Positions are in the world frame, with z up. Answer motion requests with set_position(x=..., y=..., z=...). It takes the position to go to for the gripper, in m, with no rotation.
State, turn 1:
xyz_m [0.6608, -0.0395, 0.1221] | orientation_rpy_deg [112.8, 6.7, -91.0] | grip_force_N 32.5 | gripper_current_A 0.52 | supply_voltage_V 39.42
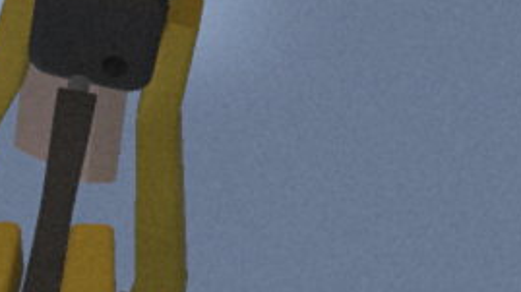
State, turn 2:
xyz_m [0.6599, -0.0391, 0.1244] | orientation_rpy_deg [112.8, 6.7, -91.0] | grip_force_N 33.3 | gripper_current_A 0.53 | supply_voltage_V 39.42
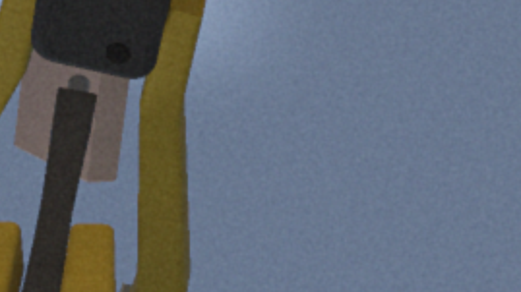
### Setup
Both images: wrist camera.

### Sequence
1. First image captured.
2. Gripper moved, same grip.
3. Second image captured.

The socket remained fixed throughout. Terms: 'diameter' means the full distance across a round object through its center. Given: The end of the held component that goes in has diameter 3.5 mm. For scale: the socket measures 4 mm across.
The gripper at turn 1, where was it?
[0.6608, -0.0395, 0.1221]
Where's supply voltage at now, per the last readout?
39.42 V
